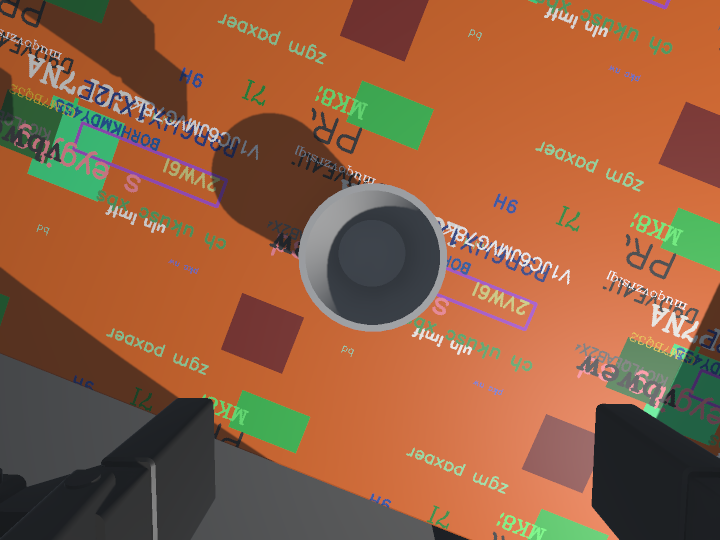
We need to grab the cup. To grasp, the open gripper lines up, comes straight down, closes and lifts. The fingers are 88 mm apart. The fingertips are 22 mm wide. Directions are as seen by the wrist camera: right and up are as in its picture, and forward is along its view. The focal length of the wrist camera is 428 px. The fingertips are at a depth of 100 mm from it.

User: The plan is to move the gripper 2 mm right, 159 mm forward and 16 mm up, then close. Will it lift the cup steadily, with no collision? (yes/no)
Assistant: no
